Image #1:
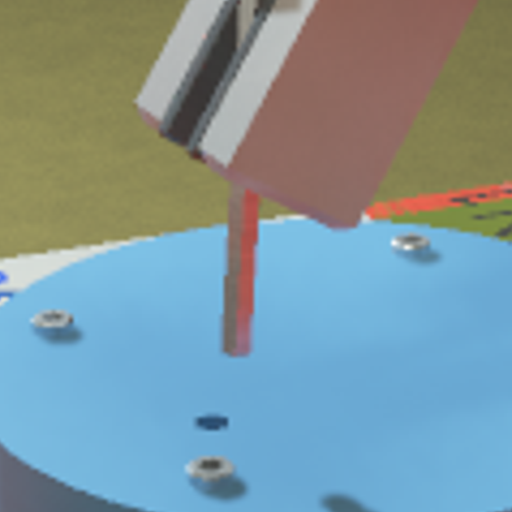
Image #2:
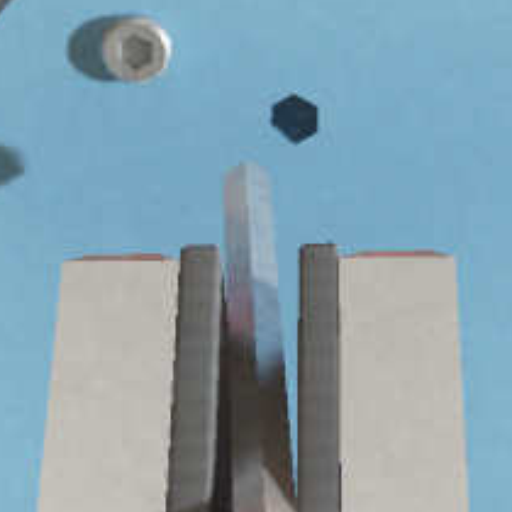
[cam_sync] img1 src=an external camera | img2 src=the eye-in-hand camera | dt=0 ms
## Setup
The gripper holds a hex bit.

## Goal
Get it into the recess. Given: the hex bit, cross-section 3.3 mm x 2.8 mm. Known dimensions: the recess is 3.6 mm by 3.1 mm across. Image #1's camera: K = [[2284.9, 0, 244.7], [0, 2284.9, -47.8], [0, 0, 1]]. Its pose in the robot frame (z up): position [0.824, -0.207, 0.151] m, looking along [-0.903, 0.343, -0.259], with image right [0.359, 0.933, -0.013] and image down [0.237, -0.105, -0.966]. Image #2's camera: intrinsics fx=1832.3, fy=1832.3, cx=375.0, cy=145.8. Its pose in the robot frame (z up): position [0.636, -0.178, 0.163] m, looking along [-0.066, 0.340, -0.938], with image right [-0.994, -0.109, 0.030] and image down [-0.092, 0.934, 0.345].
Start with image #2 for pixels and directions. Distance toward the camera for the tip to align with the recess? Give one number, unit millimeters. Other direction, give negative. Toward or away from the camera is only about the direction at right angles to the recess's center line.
1.4
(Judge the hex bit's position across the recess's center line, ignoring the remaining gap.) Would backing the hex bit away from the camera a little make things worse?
Yes
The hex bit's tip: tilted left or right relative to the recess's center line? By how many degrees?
Left, 4°
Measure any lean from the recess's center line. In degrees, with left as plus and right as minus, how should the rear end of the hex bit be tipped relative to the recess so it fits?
+4°
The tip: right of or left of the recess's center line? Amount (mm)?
Left, 2.8 mm
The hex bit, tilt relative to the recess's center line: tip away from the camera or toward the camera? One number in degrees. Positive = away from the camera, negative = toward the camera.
-6
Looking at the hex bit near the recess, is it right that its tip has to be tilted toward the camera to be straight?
No
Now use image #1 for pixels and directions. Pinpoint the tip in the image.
[235, 352]
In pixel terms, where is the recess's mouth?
[212, 422]
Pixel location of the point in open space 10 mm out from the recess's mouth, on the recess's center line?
[210, 327]
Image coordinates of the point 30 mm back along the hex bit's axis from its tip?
[253, 43]
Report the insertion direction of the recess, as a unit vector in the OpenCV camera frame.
[0.01, 0.97, 0.26]
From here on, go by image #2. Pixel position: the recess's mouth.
[293, 119]
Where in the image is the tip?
[246, 183]
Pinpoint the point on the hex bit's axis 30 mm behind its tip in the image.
[262, 477]
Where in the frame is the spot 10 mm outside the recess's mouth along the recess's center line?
[292, 174]
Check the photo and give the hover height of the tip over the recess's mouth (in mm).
8.3 mm
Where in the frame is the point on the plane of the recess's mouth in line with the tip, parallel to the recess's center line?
[250, 137]
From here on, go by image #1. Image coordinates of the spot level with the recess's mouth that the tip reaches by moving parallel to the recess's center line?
[236, 431]
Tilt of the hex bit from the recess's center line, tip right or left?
Left
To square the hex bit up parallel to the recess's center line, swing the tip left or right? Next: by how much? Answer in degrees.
Right, 4°
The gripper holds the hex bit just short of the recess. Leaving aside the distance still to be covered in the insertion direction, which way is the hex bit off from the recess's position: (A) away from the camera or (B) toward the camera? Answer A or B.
B
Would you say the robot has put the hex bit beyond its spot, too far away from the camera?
No
